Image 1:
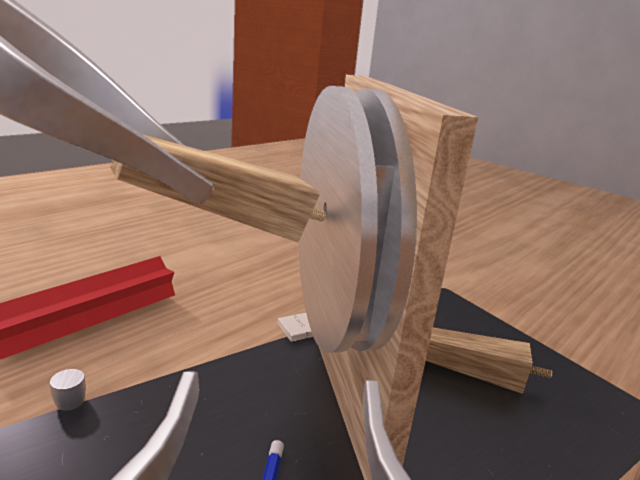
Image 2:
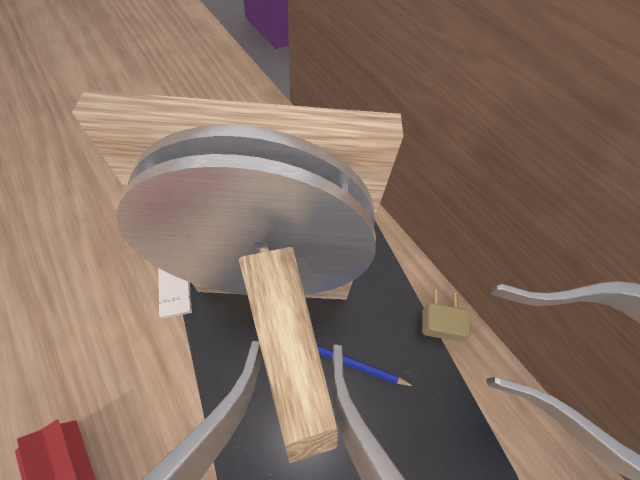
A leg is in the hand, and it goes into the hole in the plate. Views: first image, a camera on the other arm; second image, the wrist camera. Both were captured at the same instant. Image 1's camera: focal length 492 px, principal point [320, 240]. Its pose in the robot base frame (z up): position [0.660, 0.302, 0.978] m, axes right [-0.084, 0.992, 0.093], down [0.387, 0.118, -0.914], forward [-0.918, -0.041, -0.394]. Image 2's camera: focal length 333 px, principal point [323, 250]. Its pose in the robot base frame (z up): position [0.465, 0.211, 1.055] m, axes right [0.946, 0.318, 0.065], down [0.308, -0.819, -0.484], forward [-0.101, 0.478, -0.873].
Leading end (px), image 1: [322, 216]
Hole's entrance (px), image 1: [325, 209]
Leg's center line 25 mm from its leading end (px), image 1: [284, 204]
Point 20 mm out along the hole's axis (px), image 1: [288, 208]
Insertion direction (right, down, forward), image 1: [0.97, 0.00, 0.23]
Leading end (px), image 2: [264, 251]
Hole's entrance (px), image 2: [260, 245]
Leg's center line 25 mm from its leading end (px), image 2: [271, 281]
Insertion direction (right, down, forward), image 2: [0.03, -0.87, 0.49]
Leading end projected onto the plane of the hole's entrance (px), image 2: [264, 248]
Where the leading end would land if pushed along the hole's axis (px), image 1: [325, 216]

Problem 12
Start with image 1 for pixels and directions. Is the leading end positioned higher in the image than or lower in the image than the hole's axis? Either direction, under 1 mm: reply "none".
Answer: Lower

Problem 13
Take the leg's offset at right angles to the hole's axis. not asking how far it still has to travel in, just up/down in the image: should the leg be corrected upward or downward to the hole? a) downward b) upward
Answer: b

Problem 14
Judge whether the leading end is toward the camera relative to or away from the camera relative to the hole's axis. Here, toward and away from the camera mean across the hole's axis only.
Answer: Toward

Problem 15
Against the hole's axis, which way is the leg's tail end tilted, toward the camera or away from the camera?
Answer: Toward

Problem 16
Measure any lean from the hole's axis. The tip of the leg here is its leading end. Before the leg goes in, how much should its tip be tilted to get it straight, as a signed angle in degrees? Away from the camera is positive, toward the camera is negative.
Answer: -23.9°
